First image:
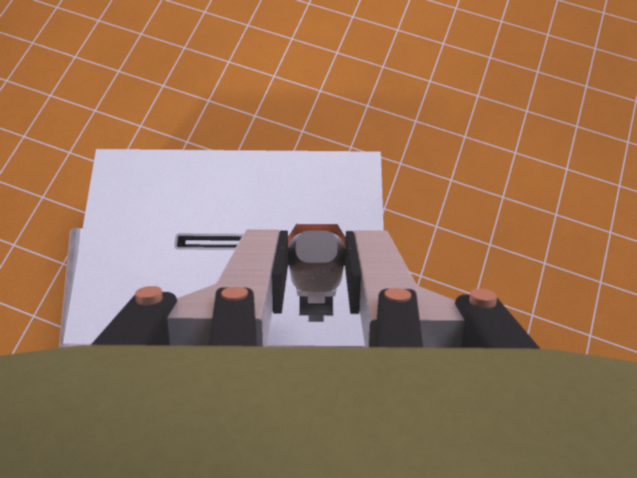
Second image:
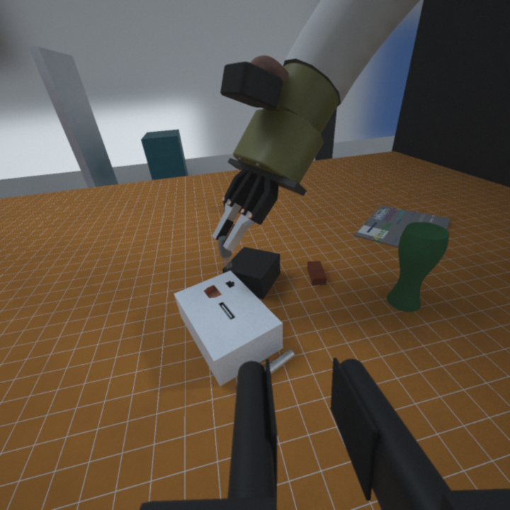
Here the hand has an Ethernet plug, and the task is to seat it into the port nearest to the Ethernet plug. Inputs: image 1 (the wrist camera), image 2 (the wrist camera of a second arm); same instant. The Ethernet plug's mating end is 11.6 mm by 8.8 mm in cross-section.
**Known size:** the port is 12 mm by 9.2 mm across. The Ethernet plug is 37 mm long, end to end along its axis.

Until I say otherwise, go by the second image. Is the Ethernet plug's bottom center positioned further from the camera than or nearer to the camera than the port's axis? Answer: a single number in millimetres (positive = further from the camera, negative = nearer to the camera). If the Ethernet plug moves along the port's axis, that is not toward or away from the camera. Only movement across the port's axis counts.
0.1

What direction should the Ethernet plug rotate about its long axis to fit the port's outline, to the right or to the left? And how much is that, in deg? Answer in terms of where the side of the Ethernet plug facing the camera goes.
0°
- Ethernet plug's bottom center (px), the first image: (316, 285)
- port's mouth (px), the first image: (316, 305)
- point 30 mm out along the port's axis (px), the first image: (316, 283)
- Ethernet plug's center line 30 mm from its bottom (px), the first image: (316, 254)
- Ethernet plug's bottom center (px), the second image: (227, 265)
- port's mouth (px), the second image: (229, 284)
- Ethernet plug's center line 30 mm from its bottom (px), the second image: (223, 243)
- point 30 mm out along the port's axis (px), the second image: (226, 264)
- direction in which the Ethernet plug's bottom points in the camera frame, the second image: [0.05, 0.83, 0.56]
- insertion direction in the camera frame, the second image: [0.06, 0.83, 0.56]
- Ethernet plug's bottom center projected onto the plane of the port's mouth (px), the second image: (230, 284)
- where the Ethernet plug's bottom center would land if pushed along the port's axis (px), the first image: (316, 306)
